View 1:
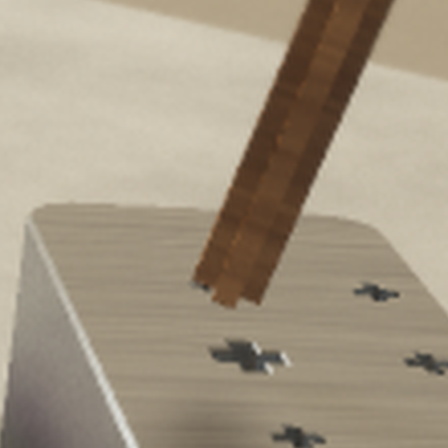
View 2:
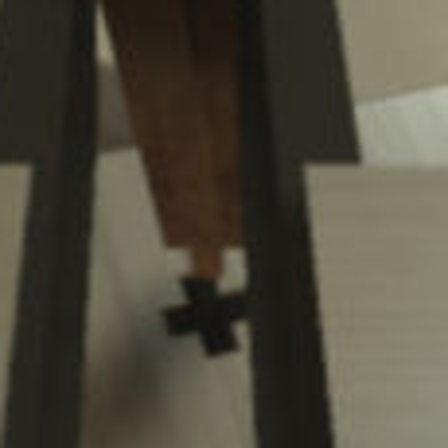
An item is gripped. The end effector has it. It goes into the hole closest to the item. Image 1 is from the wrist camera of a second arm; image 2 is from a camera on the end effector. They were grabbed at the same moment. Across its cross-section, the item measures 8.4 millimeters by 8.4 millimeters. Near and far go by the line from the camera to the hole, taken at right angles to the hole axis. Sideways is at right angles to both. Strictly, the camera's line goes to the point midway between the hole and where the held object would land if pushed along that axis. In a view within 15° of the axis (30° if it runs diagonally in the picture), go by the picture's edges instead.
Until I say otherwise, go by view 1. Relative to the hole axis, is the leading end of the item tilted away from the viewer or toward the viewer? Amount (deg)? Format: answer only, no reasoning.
13 degrees away
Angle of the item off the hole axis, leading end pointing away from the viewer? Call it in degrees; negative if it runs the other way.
13
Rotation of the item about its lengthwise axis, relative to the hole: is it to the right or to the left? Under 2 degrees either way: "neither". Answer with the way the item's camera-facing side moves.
Left
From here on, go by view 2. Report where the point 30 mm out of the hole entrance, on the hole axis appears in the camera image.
(270, 160)
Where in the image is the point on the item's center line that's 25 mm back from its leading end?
(196, 156)
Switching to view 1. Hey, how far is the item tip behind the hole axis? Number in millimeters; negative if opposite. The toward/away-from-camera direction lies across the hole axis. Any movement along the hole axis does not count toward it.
-1.3
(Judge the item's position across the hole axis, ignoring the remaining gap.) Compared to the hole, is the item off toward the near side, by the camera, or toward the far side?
Toward the near side, 1.3 mm.
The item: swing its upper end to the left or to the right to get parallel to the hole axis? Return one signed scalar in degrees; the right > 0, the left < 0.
-12
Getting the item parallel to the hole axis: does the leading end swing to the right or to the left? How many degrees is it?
12 degrees right
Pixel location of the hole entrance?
(248, 356)
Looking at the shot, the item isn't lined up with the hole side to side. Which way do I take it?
Right
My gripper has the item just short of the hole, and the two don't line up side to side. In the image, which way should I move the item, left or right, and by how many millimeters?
Right, 3.8 mm
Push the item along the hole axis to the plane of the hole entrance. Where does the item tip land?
(216, 355)
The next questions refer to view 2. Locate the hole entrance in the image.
(208, 311)
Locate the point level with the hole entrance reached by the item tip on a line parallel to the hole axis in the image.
(194, 275)
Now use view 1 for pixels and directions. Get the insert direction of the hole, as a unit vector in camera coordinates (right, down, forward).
[-0.10, 0.91, 0.40]
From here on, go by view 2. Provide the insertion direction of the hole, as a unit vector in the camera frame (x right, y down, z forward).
[-0.15, 0.58, 0.80]
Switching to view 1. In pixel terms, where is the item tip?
(226, 287)
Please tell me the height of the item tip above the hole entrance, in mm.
8.6
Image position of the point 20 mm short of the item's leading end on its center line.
(286, 149)
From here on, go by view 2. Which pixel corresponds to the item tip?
(209, 235)
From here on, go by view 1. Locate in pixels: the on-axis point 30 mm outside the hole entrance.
(288, 114)
